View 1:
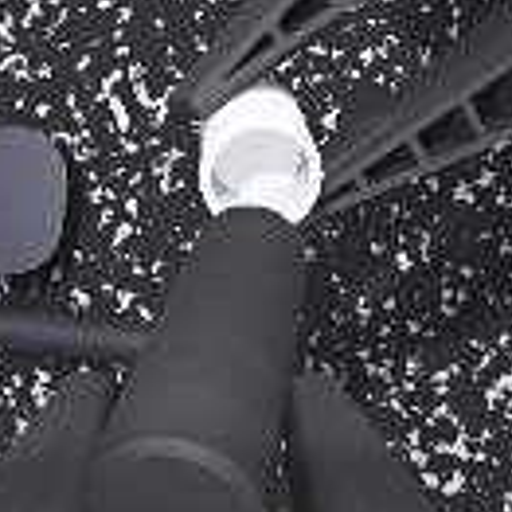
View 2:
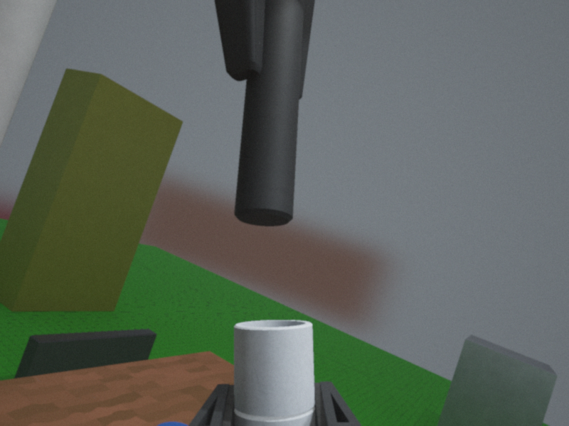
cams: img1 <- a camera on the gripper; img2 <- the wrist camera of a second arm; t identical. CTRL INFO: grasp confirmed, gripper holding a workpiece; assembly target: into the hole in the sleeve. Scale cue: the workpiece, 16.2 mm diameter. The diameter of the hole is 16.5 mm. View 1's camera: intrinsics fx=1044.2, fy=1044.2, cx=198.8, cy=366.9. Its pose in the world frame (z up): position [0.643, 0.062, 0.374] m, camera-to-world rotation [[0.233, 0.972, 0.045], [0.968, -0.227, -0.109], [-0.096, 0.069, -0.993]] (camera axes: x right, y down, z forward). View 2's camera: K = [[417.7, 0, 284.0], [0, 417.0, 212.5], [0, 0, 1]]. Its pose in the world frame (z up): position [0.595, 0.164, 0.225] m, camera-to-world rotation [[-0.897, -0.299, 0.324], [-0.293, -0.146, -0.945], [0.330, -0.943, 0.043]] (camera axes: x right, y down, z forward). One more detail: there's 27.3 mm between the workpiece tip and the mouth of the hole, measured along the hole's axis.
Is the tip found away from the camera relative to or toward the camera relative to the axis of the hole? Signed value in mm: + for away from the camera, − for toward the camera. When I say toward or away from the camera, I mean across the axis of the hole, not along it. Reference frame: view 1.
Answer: 4.0

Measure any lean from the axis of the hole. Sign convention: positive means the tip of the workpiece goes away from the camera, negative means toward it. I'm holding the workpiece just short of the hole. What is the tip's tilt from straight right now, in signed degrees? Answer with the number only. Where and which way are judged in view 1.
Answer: 2

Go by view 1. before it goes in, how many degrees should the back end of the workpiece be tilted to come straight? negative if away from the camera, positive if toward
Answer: -2°

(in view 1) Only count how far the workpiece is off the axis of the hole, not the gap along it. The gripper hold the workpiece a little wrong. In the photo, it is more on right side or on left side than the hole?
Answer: Left side

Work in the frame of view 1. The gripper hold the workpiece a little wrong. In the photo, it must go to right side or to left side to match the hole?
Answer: Right side

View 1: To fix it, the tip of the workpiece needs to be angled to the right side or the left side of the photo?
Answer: It needs to be angled to the left side.

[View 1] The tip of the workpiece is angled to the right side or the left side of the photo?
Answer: It is angled to the right side.
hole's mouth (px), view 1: (260, 177)
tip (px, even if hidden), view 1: (250, 258)
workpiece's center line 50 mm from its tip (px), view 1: (201, 420)
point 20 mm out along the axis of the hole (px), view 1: (267, 212)
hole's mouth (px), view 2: (273, 323)
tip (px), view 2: (263, 220)
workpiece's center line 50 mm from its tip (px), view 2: (274, 63)
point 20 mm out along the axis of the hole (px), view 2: (271, 245)
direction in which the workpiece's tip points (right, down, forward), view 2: [-0.06, 0.96, -0.27]
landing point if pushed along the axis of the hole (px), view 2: (264, 322)
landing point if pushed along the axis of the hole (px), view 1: (243, 204)
